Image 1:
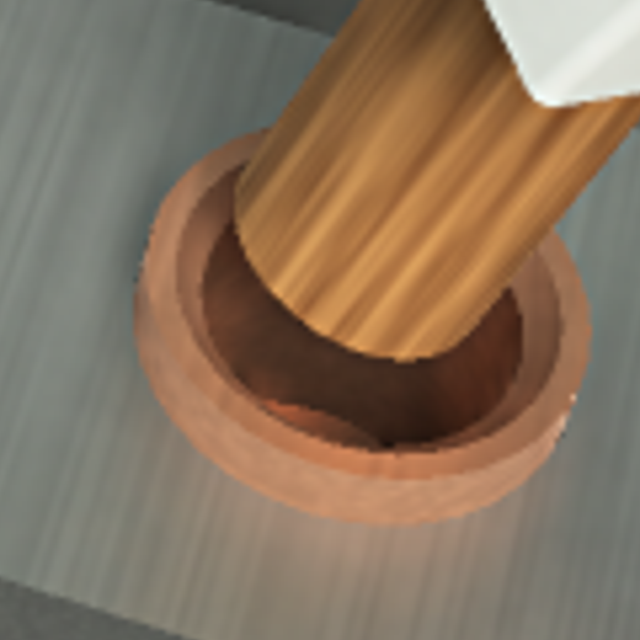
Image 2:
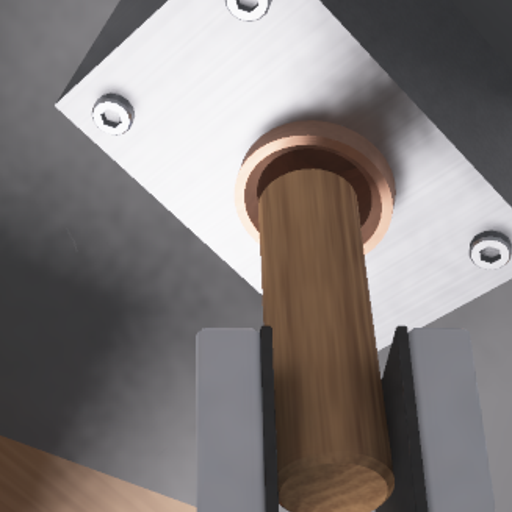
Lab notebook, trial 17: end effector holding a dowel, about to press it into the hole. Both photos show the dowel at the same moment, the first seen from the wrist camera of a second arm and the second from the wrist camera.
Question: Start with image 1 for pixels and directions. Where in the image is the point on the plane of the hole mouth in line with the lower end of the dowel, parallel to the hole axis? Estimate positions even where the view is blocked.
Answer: (345, 275)
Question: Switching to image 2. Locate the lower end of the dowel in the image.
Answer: (307, 202)
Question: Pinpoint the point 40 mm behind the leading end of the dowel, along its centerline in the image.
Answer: (332, 482)
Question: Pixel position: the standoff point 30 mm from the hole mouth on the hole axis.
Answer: (266, 373)
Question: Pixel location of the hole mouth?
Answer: (312, 204)
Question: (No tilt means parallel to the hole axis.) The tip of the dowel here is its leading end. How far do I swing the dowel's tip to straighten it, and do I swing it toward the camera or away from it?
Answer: 4.3°, away from the camera
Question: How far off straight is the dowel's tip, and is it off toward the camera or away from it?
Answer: 4.3°, toward the camera
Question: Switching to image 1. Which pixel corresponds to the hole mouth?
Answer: (368, 292)
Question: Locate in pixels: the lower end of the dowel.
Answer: (352, 254)
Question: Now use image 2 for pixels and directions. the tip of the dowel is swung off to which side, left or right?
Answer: left
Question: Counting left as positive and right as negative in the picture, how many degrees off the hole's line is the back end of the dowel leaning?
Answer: -13.7°
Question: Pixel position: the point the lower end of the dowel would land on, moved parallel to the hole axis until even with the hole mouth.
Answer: (309, 195)
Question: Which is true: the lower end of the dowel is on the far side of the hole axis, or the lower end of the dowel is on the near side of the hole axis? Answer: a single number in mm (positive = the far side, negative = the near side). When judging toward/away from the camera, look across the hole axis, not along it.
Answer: -1.1
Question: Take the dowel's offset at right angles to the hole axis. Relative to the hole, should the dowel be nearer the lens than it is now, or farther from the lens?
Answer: Farther
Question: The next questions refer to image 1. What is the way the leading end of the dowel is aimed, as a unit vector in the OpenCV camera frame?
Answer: [-0.36, 0.66, 0.66]
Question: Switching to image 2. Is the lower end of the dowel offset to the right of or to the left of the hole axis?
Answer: Left
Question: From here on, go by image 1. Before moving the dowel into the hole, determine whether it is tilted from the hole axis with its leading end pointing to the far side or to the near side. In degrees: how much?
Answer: Near side, 5.1°
